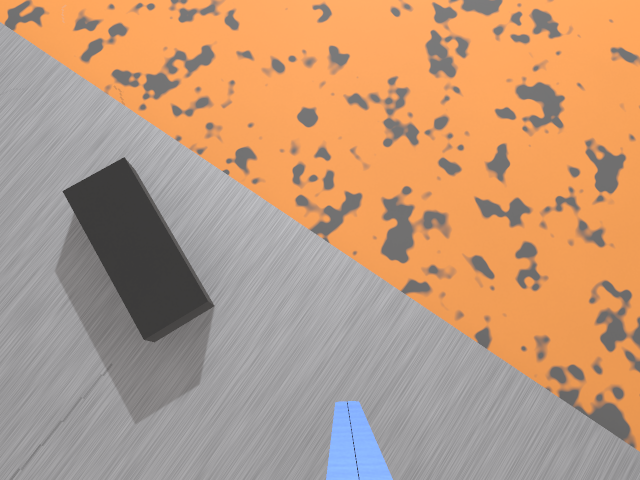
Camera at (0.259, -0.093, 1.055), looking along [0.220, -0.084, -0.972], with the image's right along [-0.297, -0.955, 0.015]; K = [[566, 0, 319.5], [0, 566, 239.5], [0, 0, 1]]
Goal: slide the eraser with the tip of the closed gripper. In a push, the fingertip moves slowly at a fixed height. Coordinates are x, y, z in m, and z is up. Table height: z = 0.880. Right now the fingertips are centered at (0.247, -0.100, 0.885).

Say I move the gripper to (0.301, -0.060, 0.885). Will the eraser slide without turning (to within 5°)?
Yes.

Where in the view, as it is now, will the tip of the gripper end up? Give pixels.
(166, 272)

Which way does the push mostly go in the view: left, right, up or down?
left

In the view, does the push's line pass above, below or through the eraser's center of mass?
Through it

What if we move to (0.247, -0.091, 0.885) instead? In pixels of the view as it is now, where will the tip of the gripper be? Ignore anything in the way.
(317, 417)

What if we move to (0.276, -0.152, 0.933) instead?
(537, 219)
